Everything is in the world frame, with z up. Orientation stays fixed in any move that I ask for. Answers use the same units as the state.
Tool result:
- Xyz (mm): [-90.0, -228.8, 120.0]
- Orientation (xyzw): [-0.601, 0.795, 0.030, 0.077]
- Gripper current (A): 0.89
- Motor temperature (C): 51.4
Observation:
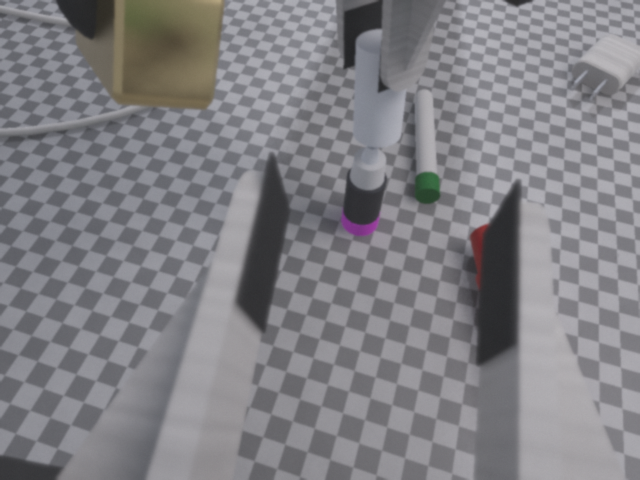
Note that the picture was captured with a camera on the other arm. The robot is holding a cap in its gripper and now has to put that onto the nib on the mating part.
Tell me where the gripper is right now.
[-90.0, -228.8, 120.0]

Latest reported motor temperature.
51.4 C

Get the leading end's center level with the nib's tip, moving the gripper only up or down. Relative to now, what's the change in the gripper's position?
[0.0, 0.0, -4.6]
